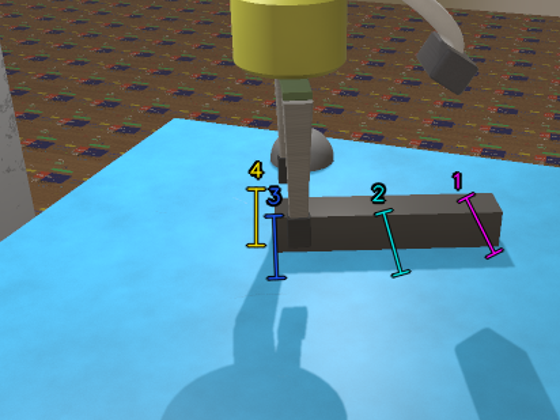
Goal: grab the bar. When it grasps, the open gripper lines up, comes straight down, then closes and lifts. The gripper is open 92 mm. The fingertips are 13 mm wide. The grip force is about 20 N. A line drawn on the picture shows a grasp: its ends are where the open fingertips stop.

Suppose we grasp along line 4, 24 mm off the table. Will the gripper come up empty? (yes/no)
yes
